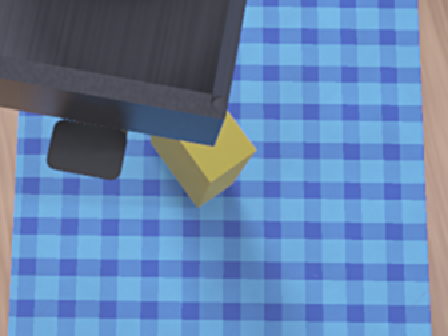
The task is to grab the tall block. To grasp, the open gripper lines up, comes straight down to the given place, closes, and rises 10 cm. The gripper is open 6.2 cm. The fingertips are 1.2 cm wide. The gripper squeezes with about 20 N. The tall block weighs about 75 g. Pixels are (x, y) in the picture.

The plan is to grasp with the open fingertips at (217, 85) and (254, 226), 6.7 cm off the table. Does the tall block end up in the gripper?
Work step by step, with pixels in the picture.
Way in: clear.
The fingers overlap it by 2.0 cm from their tips.
They only catch its edge, so the first finger pushes it aside.
Answer: No.
